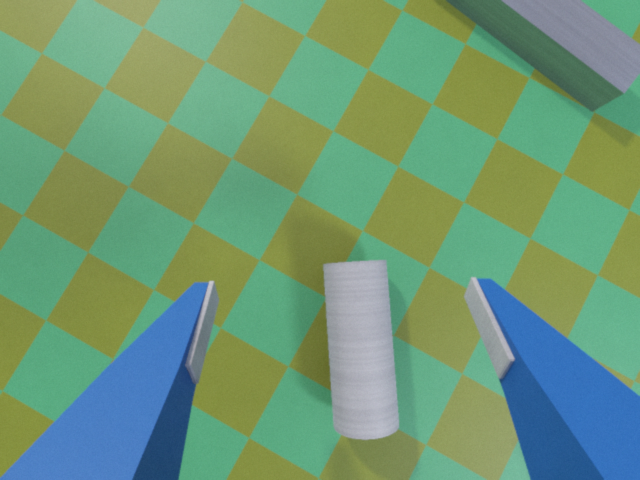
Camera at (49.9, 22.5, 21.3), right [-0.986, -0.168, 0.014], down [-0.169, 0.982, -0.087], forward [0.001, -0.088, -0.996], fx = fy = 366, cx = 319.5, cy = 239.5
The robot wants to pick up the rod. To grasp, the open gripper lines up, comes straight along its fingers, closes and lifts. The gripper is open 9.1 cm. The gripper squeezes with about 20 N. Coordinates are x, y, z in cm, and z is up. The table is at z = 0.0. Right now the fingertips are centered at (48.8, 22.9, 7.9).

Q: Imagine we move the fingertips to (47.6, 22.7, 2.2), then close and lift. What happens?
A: It's held firmly, and lifts cleanly.

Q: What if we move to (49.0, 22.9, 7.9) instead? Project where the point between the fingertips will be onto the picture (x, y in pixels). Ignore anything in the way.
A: (338, 287)

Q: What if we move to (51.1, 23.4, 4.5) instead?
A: (286, 286)

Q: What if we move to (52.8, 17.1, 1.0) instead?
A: (281, 167)

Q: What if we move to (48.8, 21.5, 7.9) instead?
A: (348, 250)
